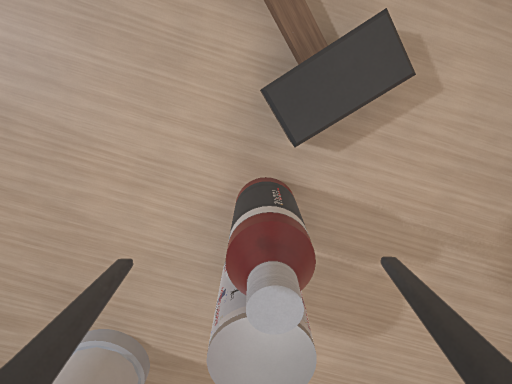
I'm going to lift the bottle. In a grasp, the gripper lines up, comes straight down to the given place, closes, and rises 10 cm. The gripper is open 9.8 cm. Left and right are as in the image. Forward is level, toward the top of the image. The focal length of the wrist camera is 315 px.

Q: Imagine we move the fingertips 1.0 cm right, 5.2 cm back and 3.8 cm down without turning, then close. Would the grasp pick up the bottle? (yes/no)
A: no

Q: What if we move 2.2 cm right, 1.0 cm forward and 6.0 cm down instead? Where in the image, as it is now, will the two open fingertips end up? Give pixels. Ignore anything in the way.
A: [208, 193] and [380, 192]

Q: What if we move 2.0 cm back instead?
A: [137, 304] and [374, 302]
